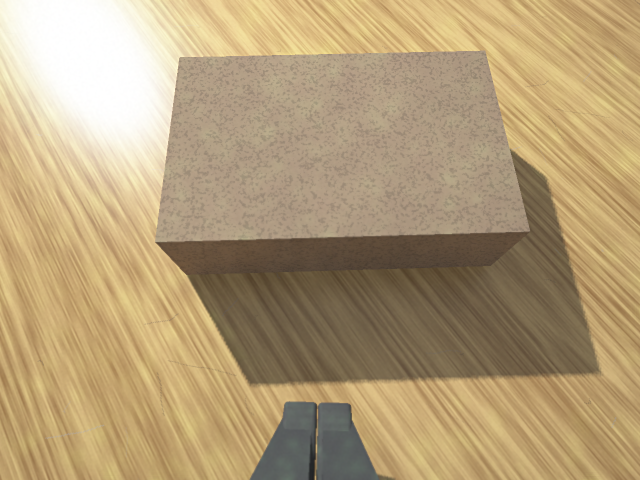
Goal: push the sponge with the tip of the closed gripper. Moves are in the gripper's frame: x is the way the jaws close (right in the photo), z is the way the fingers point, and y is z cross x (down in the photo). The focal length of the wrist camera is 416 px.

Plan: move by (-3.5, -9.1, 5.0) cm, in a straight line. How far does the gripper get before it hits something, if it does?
About 4.2 cm

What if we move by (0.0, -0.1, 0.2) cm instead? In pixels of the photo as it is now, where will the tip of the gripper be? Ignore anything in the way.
(317, 403)
